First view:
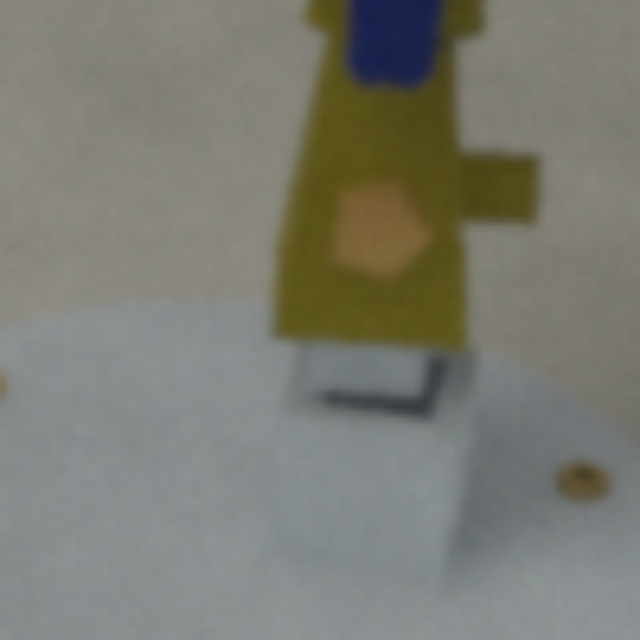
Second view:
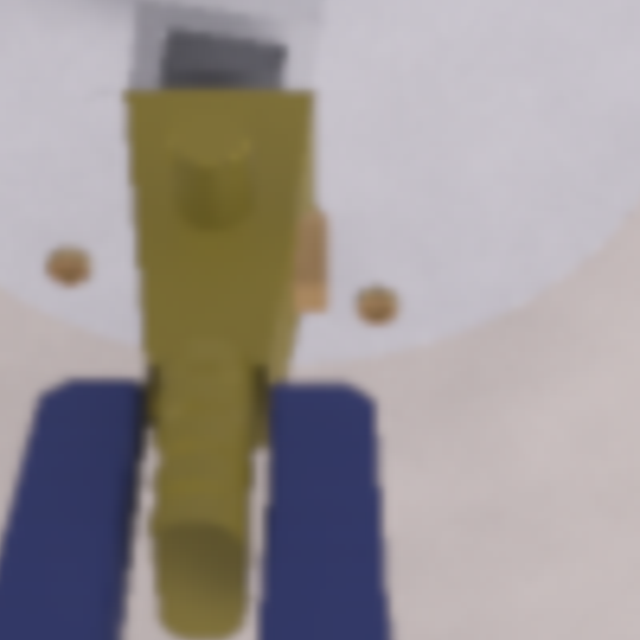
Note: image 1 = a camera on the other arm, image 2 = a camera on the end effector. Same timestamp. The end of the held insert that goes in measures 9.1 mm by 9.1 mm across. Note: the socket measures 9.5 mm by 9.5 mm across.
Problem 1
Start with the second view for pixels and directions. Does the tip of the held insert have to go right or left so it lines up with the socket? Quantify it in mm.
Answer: 0.8 mm left

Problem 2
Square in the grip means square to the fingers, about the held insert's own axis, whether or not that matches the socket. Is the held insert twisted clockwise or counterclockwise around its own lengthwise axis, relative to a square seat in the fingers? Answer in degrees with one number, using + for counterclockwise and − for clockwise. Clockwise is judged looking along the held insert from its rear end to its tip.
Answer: 0

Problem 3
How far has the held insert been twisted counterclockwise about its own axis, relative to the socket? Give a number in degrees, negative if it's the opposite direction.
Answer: 9
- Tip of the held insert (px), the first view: [363, 363]
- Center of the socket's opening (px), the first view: [380, 381]
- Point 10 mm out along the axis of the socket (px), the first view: [391, 271]
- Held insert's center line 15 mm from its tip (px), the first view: [378, 198]
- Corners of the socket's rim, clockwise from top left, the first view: [331, 342], [449, 360], [430, 421], [310, 402]
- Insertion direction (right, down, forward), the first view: [-0.02, 0.83, 0.56]
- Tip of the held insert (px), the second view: [227, 113]
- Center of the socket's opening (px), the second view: [220, 83]
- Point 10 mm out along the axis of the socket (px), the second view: [211, 168]
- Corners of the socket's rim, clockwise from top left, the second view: [165, 27], [289, 44], [272, 137], [153, 121]
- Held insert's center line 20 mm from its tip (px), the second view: [216, 298]
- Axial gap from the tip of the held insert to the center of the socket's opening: 1.9 mm
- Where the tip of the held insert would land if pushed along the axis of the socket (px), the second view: [228, 98]
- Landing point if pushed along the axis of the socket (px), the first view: [361, 383]
